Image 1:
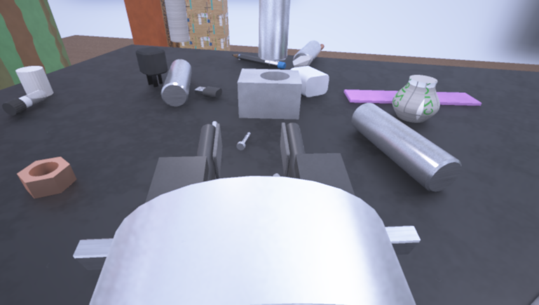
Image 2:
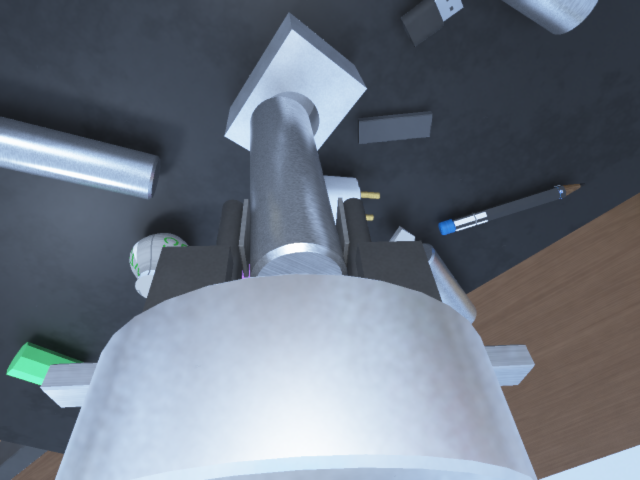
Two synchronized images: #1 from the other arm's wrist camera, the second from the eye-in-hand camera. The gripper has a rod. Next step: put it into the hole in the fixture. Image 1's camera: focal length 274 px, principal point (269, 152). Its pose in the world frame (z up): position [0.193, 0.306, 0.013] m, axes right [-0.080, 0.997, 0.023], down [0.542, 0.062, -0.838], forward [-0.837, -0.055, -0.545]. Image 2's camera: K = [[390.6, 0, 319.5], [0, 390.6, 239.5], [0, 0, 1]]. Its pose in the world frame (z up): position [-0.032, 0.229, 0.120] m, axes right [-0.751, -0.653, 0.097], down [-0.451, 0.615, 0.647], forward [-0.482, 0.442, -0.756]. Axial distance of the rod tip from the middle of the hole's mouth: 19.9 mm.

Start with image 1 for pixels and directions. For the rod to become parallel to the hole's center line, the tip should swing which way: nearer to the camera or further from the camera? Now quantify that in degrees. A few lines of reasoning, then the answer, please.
If it were straight, the rod would be seen about 76° from end-on
It's seen about 79° from end-on
Its back end leans 79 - 76 = 3° further from the camera, so its tip points nearer to the camera
Final answer: Further, 3°
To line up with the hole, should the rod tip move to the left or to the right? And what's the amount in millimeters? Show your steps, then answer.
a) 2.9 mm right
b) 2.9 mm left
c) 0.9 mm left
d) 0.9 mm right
Tip at (272, 58), hole at (274, 75)
Gap along the axis ≈ 19.9 mm
Pushed straight in, it lands at (272, 78)
Its miss has a component of 2.8 px to the left
Scale that way ≈ 0.97 px/mm
Offset = 2.8 / 0.97 = 2.9 mm
Final answer: a
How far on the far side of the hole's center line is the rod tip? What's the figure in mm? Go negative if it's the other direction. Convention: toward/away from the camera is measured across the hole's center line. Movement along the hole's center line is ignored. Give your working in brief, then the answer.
Image 1: tip at (272, 58), hole at (274, 75)
Image 2: tip at (280, 124), hole at (289, 121)
Let g be the gap along the axis, d the offset away from image 1's camera, and s the offset to the right in image 1
s ≈ -2.8 mm
In image 1 it looks 16.4 mm out along the axis: 0.95 g + 0.3 d = 16.4
In image 2 it looks -4.7 mm across the axis (right is positive): 0.77 d - 0.64 s = -4.7
Solving: g = 19.9 mm, d = -8.4 mm
Final answer: -8.4
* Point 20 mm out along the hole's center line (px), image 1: (275, 55)
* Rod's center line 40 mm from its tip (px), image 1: (274, 12)
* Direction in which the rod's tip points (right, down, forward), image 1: [-0.03, 0.86, 0.50]
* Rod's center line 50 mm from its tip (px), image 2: (287, 185)
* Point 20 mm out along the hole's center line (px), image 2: (291, 138)
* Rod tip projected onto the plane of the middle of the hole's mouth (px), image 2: (279, 107)
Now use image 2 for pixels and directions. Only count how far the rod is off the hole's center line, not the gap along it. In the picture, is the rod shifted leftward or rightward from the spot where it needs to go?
It's shifted leftward.
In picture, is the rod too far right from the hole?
No
